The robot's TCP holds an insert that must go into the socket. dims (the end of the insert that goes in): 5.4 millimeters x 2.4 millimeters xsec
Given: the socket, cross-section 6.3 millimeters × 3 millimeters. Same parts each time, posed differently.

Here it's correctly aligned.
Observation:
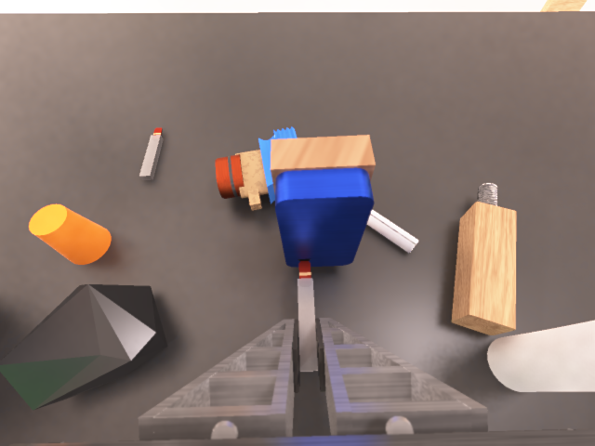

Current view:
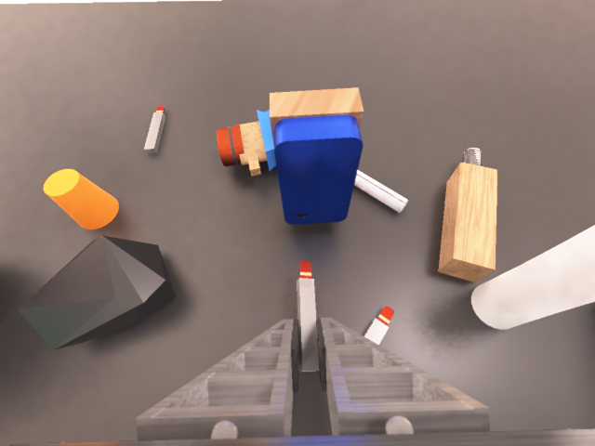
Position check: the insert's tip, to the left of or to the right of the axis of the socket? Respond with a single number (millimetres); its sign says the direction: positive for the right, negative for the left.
0.0
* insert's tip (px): (304, 261)

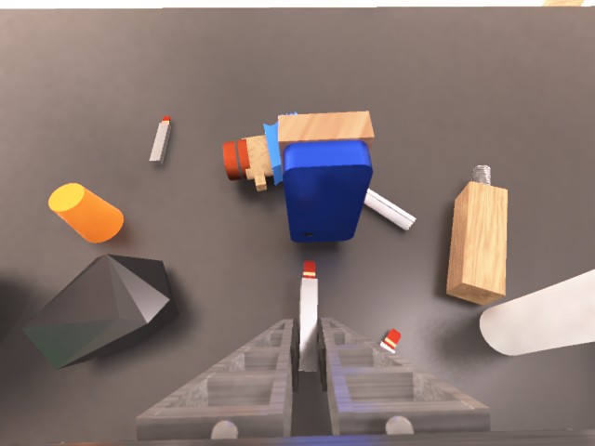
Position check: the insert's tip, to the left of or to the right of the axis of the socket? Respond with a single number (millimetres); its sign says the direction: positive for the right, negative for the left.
0.0
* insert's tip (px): (309, 261)

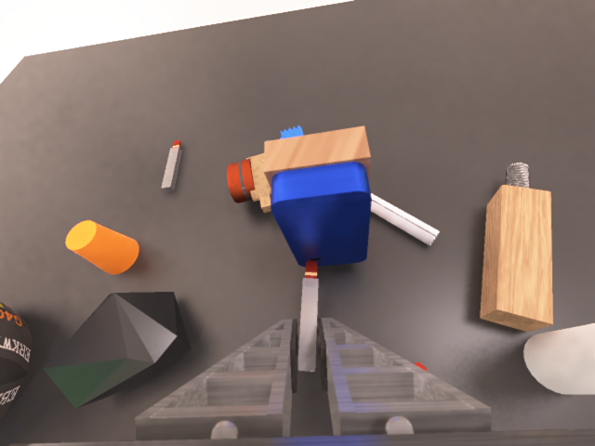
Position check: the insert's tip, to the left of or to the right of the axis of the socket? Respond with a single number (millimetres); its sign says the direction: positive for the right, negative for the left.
-2.0
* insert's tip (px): (311, 261)

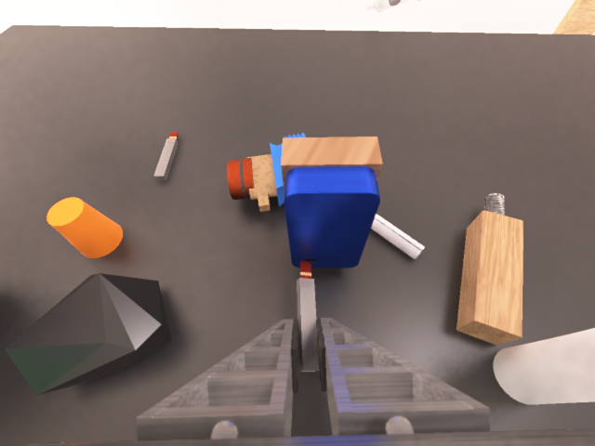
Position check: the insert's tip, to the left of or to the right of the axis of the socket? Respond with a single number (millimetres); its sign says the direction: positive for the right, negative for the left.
-2.7
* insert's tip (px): (304, 261)

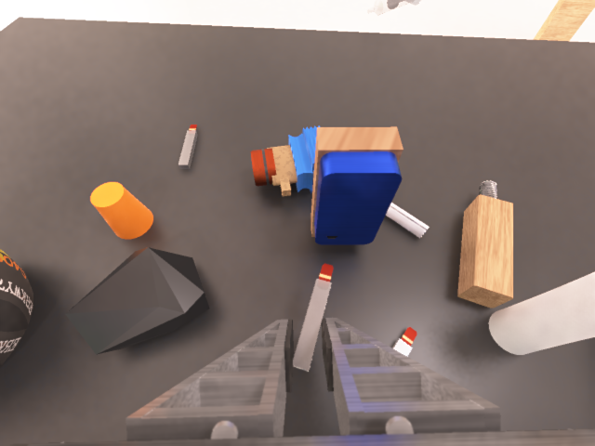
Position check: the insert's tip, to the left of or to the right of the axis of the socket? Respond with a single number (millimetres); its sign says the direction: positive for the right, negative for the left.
-2.8
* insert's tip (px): (328, 265)

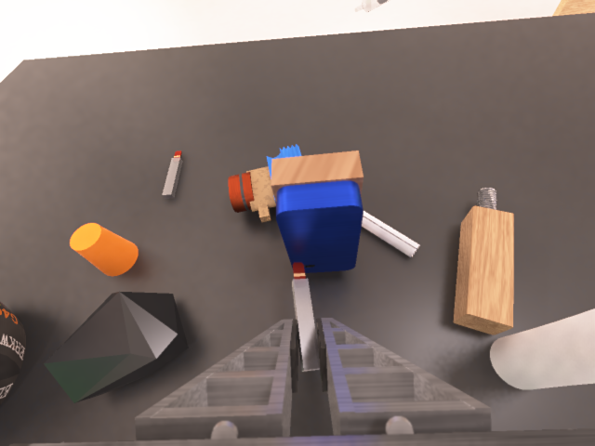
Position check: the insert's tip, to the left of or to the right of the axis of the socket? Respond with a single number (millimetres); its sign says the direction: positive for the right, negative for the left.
-6.0
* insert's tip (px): (297, 263)

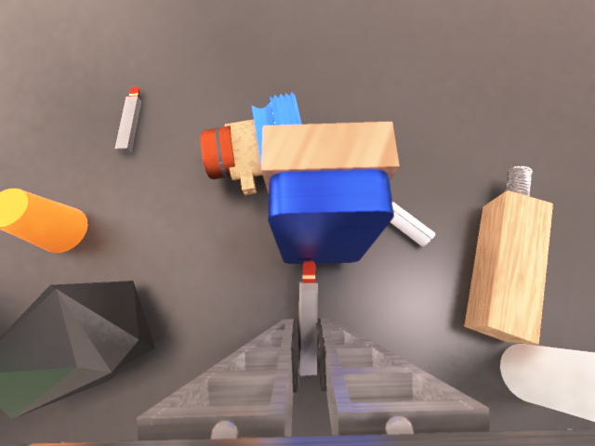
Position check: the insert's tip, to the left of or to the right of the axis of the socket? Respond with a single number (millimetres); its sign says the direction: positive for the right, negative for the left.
1.8
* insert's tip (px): (308, 261)
